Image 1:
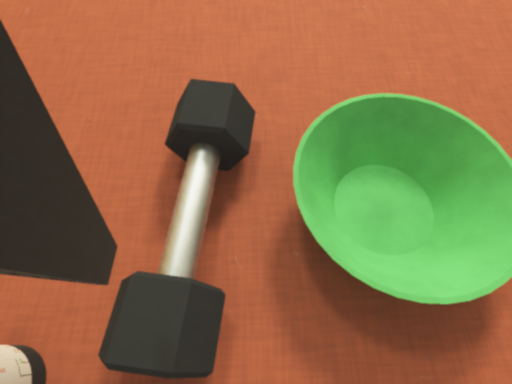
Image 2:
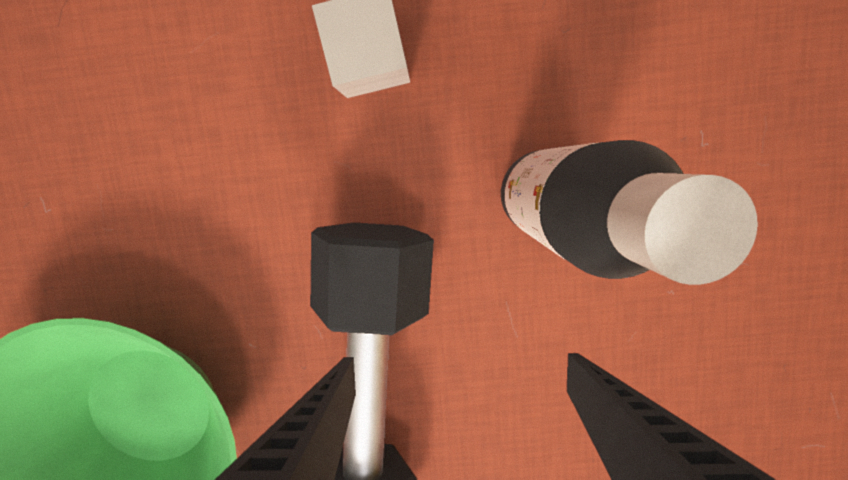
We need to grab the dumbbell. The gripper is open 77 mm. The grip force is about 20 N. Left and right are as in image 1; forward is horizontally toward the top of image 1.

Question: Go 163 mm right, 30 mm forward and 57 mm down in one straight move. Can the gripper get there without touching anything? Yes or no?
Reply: Yes
